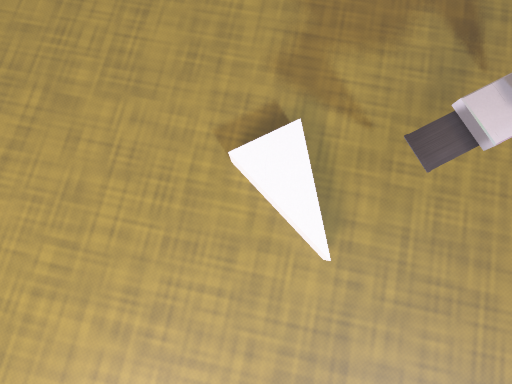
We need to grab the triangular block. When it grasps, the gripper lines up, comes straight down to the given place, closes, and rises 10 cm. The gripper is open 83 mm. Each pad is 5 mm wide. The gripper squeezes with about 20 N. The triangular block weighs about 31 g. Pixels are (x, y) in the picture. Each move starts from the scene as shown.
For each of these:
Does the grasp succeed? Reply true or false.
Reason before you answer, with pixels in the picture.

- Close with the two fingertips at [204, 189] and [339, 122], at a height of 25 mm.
Way in: clear.
Between the pads: nothing. They close 6 mm short of it.
Answer: false

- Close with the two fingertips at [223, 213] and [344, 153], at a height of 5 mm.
Way in: clear.
The fingers overlap it by 14 mm from their tips.
Width at the pads: 31 mm
Once gripped, the pads press on it about 15° from head-on.
Weight: about 31 g
Center of mass: [284, 178], 2 mm horizontally from the middle of where it's gripped
The pads can hold that.
Answer: true
